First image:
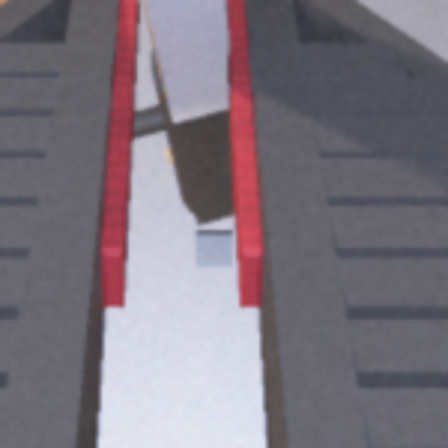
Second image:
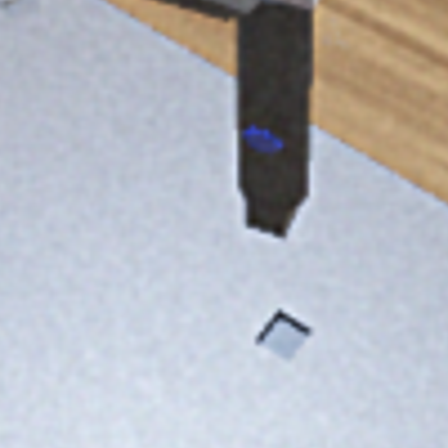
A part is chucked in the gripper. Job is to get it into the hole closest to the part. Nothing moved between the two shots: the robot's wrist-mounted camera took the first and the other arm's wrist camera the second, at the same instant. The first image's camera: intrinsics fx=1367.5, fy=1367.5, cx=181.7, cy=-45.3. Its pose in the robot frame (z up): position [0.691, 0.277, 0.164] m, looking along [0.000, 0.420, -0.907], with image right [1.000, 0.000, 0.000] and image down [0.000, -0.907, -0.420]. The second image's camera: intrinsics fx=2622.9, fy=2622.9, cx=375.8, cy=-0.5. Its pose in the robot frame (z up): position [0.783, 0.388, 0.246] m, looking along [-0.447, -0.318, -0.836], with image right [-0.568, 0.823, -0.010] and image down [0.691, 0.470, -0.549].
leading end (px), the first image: (211, 202)
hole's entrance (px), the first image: (214, 248)
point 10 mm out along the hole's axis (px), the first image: (216, 227)
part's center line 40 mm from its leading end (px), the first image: (187, 54)
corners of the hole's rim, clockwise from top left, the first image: (195, 229), (232, 229), (233, 267), (195, 267)
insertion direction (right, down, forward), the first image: [0.00, 0.42, 0.91]
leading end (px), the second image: (272, 217)
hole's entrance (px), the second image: (283, 335)
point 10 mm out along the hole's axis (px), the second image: (279, 290)
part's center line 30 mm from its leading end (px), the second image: (274, 32)
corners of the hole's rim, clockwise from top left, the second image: (278, 308), (313, 330), (288, 363), (253, 340)
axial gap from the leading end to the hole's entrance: 22.9 mm
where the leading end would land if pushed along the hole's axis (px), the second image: (282, 326)
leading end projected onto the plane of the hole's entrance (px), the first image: (207, 254)
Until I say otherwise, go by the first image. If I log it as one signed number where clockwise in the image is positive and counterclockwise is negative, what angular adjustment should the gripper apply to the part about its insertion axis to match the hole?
15°
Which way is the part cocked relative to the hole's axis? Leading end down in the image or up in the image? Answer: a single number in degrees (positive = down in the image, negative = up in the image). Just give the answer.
1
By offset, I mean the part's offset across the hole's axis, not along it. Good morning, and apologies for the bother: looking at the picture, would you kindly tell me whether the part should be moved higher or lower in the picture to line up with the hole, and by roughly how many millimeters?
Higher, by 0.7 mm
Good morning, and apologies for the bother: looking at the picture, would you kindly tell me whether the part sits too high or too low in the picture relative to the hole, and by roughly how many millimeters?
Too low, by 0.7 mm
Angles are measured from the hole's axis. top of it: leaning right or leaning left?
left
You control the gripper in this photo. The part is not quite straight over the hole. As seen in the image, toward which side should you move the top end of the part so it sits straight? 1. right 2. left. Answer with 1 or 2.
1
